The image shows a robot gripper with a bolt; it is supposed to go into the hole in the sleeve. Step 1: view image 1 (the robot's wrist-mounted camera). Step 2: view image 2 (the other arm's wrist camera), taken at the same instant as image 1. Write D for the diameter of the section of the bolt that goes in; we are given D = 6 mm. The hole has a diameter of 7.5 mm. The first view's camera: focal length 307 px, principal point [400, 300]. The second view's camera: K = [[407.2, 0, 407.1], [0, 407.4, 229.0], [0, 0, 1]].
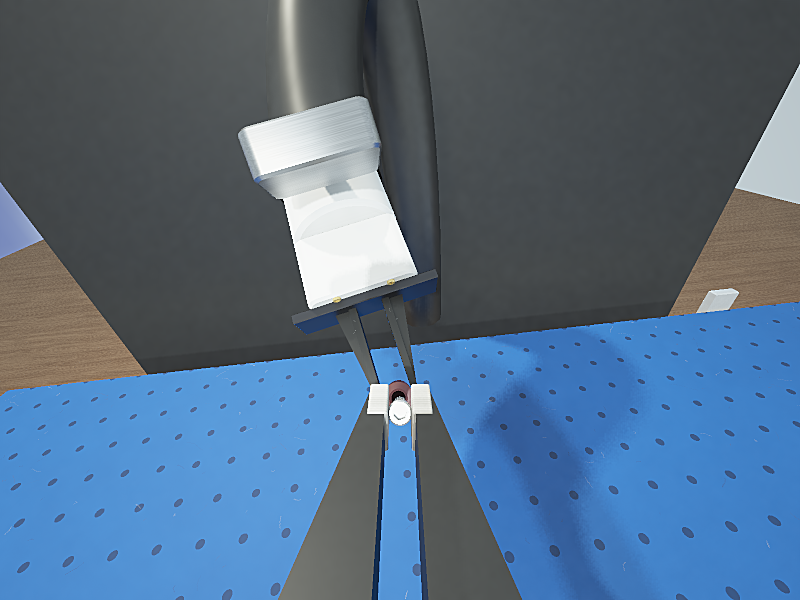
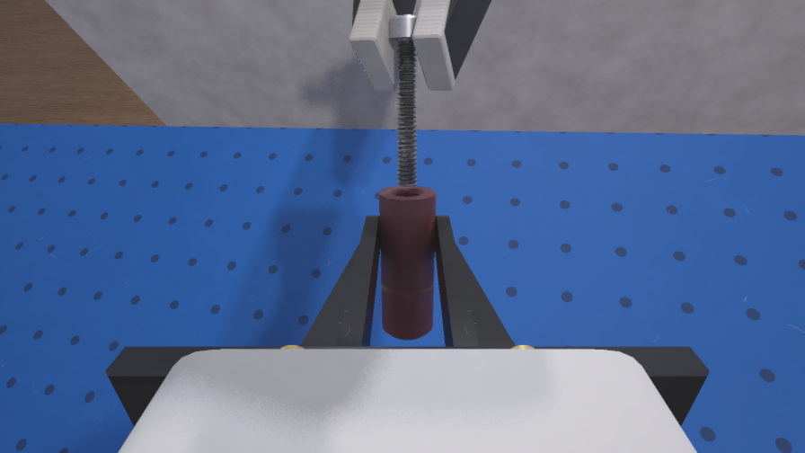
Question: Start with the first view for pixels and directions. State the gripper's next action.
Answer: Move the bolt 1 mm to the left and 2 mm toward the top of the picture. Then push it straight in.
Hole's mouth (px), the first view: [398, 398]
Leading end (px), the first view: [400, 402]
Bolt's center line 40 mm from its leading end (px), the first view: [400, 411]
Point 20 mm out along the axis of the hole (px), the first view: [398, 401]
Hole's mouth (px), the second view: [407, 192]
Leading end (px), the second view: [407, 184]
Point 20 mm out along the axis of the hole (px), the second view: [407, 121]
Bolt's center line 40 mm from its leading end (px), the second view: [407, 33]
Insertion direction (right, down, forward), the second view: [0.00, 0.94, 0.34]
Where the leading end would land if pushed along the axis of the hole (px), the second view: [407, 190]
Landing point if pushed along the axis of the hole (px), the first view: [400, 402]
